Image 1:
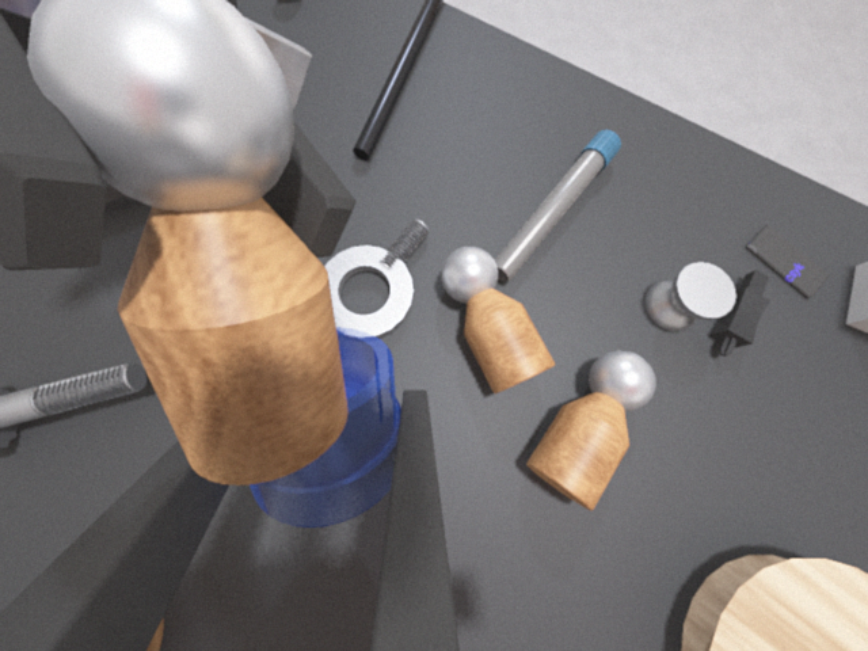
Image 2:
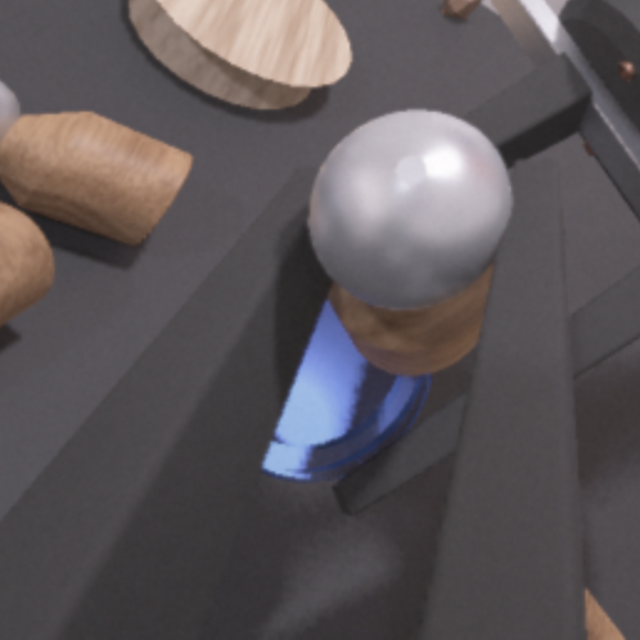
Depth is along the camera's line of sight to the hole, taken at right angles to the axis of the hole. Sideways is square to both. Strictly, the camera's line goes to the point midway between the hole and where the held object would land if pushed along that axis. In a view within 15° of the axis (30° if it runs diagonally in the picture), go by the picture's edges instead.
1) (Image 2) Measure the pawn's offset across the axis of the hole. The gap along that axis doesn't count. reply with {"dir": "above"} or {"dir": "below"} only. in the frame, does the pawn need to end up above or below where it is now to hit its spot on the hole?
{"dir": "below"}
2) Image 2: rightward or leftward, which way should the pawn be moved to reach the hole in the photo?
leftward
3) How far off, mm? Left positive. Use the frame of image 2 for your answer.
-16 mm
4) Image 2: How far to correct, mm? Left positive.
16 mm
